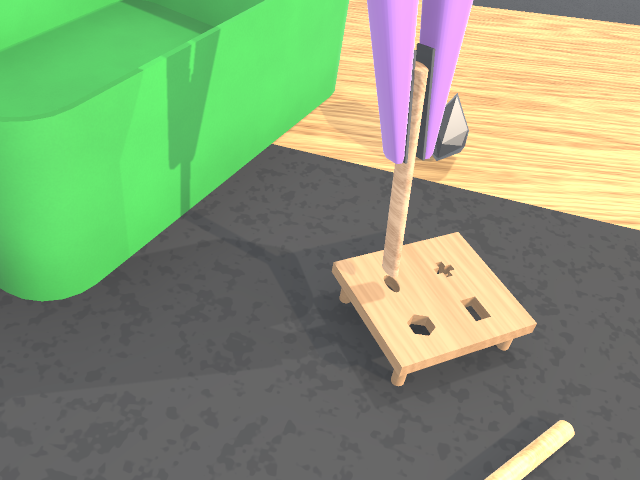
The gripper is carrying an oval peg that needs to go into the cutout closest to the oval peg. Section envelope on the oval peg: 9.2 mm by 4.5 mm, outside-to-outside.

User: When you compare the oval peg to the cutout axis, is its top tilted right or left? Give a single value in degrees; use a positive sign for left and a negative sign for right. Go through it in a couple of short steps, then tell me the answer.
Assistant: Bottom at (390, 269)
50 mm back along its center line: (405, 154)
If it were straight, that would be at (420, 161)
The difference has a component of 16.0 px left
At about 3.09 px/mm, that's 16.0 / 3.09 = 5.2 mm
Its top leans asin(5.2 / 50) = 6° that way, so its bottom points right
=> 6

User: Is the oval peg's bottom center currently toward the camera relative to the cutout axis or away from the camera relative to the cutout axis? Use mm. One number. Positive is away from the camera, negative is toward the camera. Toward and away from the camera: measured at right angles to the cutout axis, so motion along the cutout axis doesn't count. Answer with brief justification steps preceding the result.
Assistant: Bottom at (390, 269), cutout at (391, 283)
Gap along the axis ≈ 9.0 mm
Pushed straight in, it lands at (385, 286)
Its miss has a component of 4.8 px toward the camera
Scale that way ≈ 1.82 px/mm
Offset = 4.8 / 1.82 = 2.6 mm
=> -2.6

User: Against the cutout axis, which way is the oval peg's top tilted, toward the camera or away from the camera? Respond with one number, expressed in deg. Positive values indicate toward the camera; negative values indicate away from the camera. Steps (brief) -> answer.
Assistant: Bottom at (390, 269)
50 mm back along its center line: (405, 154)
If it were straight, that would be at (420, 161)
The difference has a component of 3.5 px away from the camera
At about 1.72 px/mm, that's 3.5 / 1.72 = 2.0 mm
Its top leans asin(2.0 / 50) = 2° that way, so its bottom points toward the camera
=> -2

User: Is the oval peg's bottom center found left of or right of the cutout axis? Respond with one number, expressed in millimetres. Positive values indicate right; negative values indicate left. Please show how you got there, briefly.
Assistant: Bottom at (390, 269), cutout at (391, 283)
Gap along the axis ≈ 9.0 mm
Pushed straight in, it lands at (385, 286)
Its miss has a component of 5.1 px left
Scale that way ≈ 2.63 px/mm
Offset = 5.1 / 2.63 = 1.9 mm
=> -1.9
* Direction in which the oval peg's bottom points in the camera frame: [-0.04, 0.78, 0.62]
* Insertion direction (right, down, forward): [-0.13, 0.73, 0.67]
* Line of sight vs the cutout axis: 46°
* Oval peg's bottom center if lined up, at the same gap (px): (396, 266)
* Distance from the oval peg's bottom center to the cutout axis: 3.2 mm
